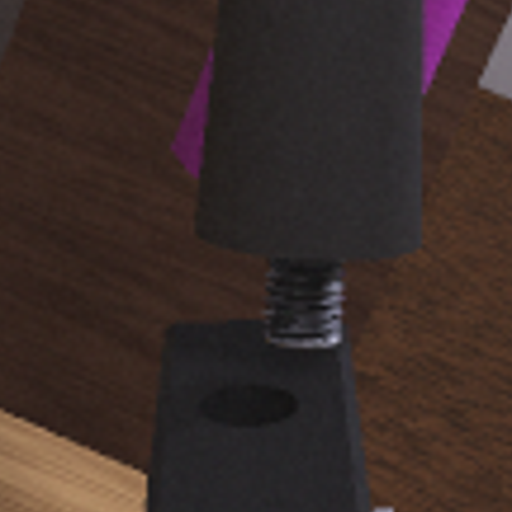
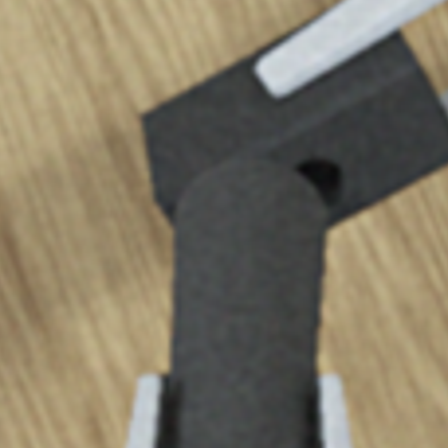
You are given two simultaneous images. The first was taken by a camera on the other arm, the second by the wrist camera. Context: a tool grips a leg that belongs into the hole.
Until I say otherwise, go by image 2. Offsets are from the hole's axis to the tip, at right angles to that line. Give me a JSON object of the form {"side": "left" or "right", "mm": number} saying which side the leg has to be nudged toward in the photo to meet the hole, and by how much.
{"side": "right", "mm": 10}
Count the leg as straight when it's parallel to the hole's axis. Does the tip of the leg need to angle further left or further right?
Further left
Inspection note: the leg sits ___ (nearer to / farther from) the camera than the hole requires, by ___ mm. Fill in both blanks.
Nearer to, 3 mm
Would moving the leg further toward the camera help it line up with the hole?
No
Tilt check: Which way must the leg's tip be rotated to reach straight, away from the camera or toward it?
The tip must be rotated 2.5° toward the camera.
